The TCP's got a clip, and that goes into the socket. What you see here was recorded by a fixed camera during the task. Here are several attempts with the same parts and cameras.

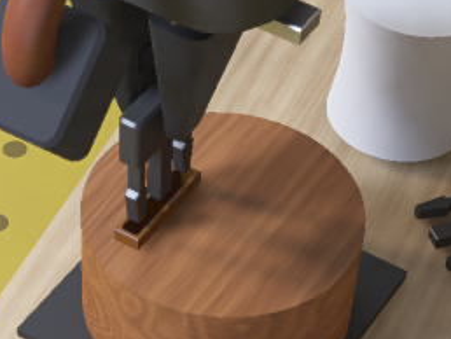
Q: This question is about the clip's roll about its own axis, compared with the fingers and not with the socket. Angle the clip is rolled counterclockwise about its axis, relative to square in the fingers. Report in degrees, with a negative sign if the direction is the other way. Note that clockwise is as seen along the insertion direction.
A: 0
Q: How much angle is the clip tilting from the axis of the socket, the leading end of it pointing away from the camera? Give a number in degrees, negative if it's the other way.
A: 0
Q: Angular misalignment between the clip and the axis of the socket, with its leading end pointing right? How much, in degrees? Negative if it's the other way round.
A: 0
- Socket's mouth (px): (158, 199)
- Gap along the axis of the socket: 3.4 mm

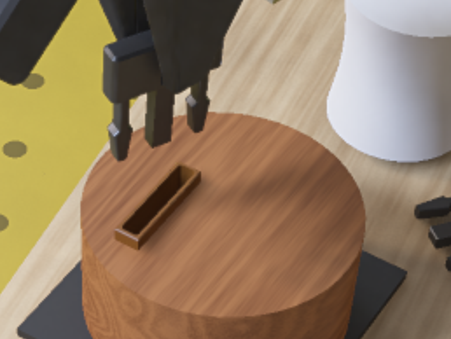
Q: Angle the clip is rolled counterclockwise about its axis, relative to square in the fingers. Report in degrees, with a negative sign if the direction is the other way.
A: -12
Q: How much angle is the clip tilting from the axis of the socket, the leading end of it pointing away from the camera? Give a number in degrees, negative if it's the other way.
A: 3
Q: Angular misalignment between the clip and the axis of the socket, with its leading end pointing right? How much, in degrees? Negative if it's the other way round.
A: -2
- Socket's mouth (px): (158, 199)
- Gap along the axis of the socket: 28.4 mm

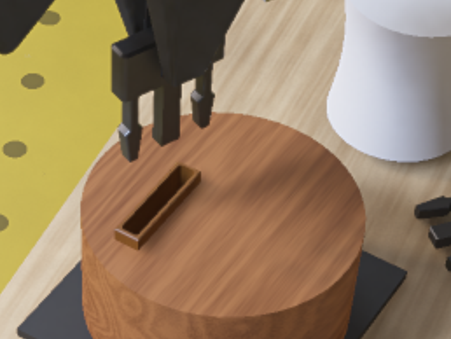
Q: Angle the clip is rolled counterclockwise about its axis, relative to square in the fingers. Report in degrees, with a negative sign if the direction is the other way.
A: 0
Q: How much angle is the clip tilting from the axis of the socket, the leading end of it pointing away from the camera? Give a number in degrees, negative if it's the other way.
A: 0
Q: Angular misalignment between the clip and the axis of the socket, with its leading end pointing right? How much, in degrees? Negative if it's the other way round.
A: 0
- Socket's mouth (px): (158, 199)
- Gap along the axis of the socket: 26.1 mm

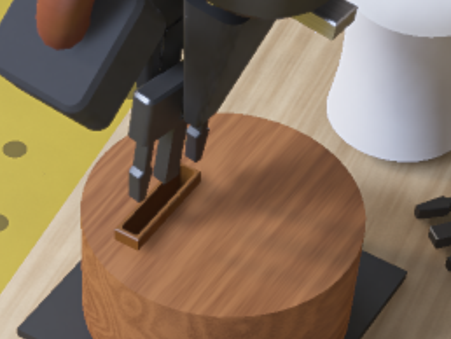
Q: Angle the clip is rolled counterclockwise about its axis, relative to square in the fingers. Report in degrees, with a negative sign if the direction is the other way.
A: -5
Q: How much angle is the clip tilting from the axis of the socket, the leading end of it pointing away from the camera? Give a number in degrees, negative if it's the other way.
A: 0
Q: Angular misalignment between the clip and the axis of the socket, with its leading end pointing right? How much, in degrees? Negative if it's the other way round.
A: -6
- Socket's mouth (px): (158, 199)
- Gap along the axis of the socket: 12.2 mm

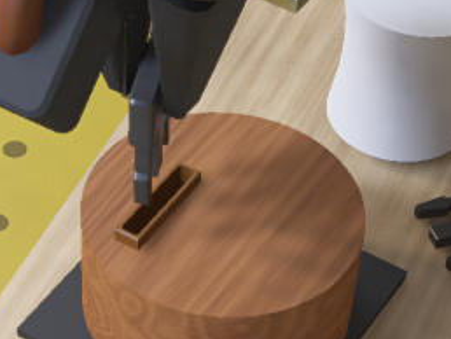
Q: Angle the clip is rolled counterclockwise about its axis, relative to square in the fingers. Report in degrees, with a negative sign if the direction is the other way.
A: 21
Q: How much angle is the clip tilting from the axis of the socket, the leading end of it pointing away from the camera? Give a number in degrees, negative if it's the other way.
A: 0
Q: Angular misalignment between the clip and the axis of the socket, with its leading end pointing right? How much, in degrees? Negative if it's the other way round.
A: 0
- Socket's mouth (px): (158, 199)
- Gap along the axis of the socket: 19.1 mm
